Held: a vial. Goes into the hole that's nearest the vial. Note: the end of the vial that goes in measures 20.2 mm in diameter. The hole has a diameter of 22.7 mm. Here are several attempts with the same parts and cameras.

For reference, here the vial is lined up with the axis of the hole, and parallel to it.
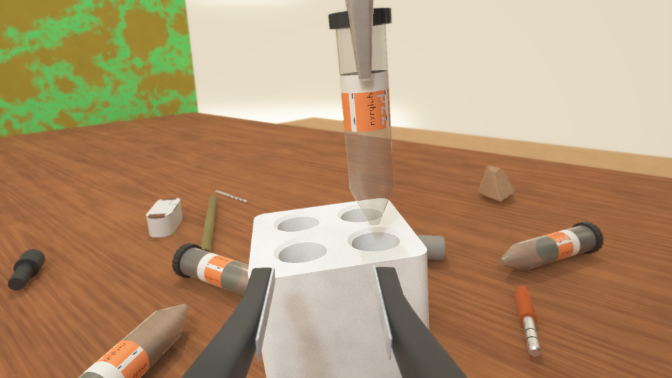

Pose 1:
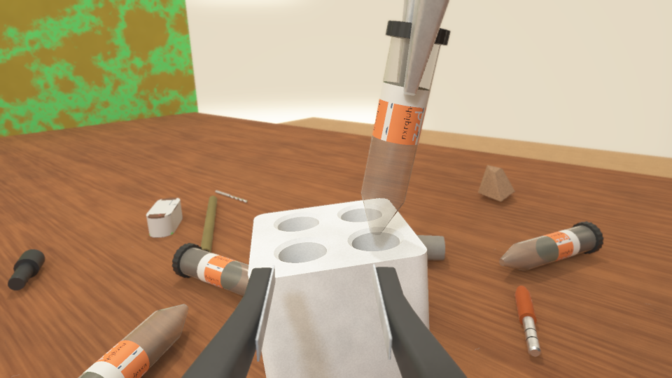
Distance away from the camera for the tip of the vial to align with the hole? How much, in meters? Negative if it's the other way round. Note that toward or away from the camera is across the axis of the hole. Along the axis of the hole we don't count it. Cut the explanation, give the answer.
0.001
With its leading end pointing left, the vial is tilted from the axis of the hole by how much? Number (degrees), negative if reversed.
14.7
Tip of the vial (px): [375, 232]
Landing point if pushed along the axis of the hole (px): [375, 239]
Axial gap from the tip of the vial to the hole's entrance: 0.003 m

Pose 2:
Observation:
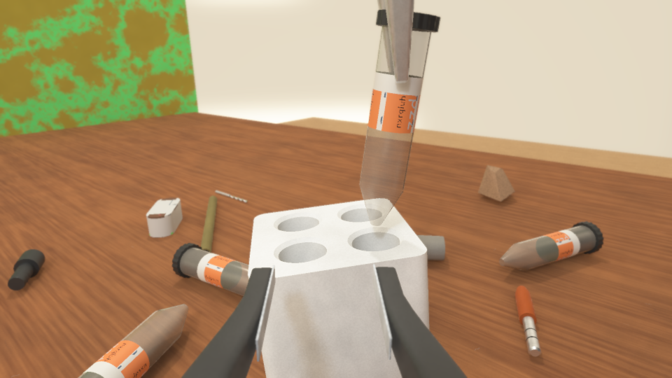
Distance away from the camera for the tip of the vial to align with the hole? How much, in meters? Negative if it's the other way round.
-0.001
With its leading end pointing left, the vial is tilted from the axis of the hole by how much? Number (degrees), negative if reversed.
12.0
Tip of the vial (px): [375, 223]
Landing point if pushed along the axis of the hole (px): [376, 237]
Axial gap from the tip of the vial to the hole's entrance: 0.007 m

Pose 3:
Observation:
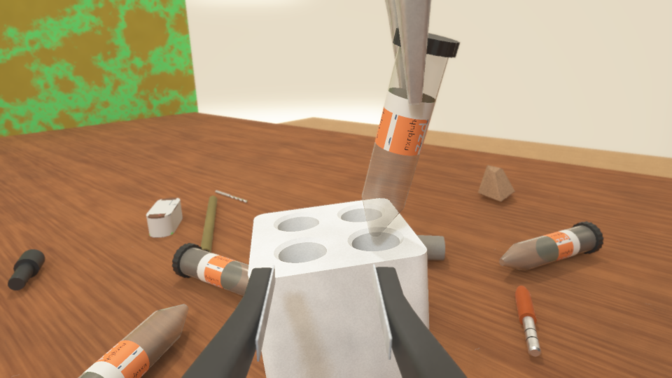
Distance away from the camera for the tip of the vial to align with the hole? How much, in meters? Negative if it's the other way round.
-0.003
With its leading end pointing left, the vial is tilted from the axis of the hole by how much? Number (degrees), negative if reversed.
16.6
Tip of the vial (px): [374, 233]
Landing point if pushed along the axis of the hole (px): [374, 235]
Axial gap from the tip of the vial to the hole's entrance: 0.001 m

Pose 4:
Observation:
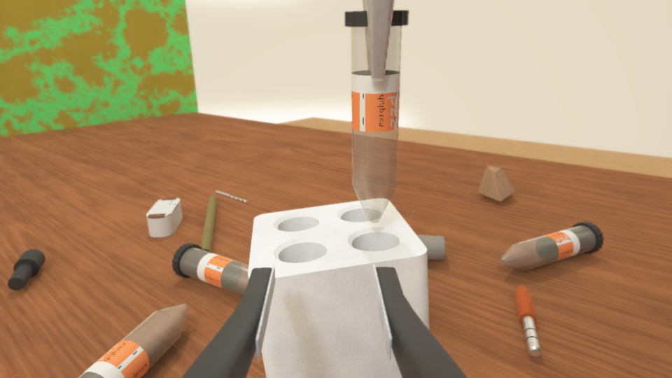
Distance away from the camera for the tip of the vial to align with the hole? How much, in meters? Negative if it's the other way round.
-0.003
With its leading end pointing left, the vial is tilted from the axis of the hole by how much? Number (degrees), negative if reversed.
4.3
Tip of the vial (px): [374, 220]
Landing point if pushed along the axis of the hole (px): [375, 235]
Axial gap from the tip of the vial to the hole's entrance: 0.008 m

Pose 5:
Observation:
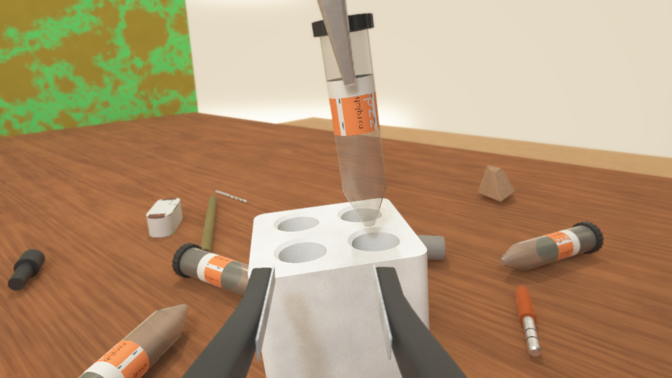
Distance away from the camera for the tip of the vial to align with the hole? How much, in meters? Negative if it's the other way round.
-0.002
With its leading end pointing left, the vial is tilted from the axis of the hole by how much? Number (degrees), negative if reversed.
-3.1
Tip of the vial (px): [369, 224]
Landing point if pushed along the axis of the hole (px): [370, 236]
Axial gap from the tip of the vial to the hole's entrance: 0.006 m

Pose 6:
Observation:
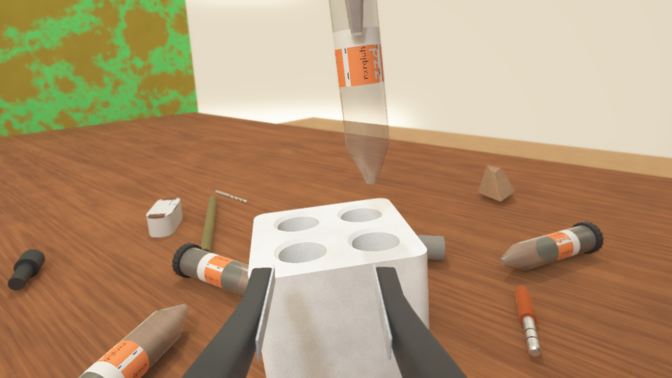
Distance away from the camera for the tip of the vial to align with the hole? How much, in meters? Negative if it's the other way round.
-0.009
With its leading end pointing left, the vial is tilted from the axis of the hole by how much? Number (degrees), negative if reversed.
-1.9
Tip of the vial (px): [372, 182]
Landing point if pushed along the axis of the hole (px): [375, 230]
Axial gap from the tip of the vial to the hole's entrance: 0.025 m

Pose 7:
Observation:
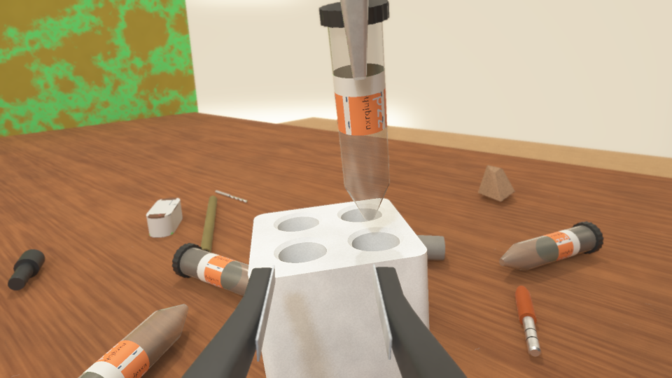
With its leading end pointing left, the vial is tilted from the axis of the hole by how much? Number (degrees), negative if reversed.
0.0
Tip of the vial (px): [369, 216]
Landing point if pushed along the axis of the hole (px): [371, 238]
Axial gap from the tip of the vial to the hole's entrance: 0.011 m
